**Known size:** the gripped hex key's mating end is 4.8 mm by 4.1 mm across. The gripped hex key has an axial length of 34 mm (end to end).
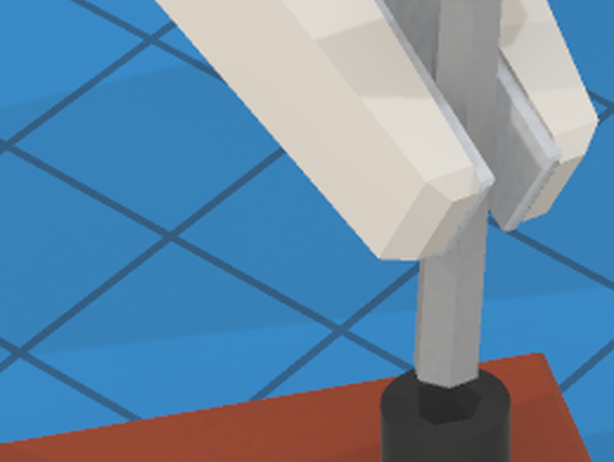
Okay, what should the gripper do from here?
Tilt the gripped hex key's back end 4° to the left and 6° nearer to the camera, pivoting on its tip. Roll it 23° clockwise, as seen from its back end. Then slide it straight in.
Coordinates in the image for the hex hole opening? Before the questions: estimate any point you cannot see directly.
(445, 402)
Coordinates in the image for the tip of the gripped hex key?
(445, 373)
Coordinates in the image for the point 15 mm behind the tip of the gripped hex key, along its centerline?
(457, 183)
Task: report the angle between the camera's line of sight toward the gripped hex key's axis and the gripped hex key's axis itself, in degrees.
59
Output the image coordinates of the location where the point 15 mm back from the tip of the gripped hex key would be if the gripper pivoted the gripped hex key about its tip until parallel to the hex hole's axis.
(442, 194)
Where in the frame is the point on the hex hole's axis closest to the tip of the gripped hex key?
(444, 372)
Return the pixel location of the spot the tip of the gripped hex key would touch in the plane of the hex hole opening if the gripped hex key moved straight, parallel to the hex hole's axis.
(445, 402)
